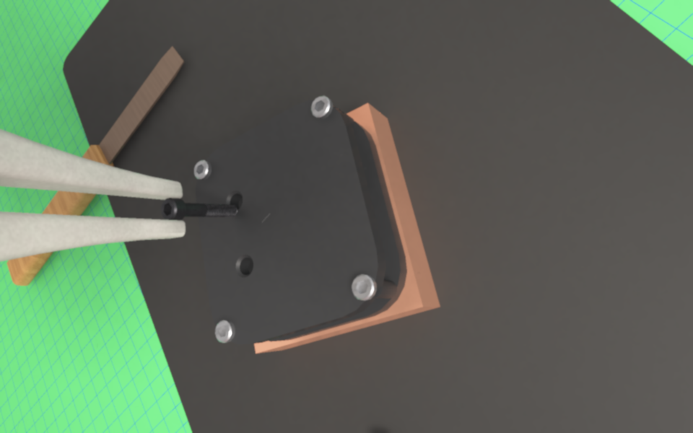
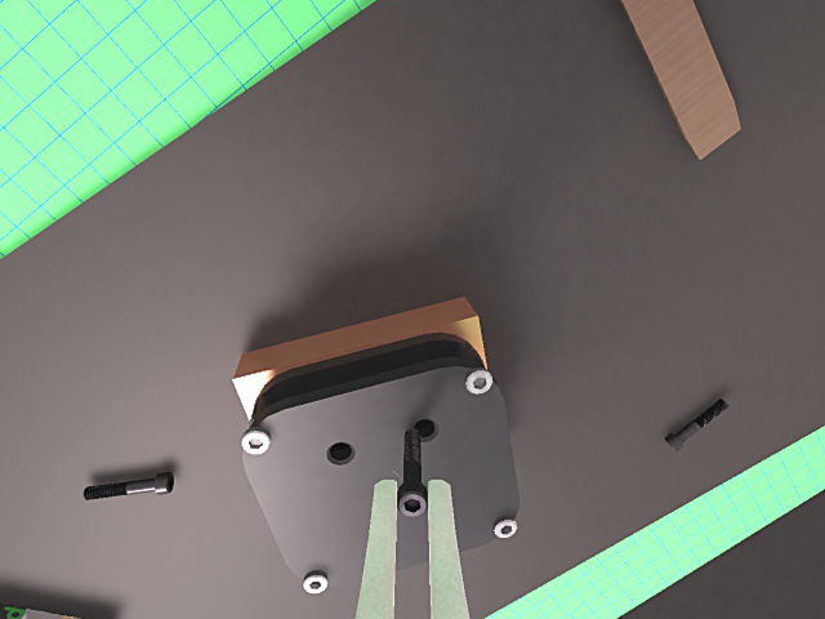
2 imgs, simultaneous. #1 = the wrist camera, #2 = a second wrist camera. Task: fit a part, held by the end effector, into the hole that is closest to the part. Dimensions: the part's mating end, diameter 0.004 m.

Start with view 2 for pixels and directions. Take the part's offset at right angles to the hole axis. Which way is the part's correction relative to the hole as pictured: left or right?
Right
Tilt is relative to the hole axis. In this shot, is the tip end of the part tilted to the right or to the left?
It's tilted to the right.
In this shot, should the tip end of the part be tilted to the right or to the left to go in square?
It should be tilted to the left.
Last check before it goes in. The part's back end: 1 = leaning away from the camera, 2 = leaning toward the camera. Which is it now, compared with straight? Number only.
2
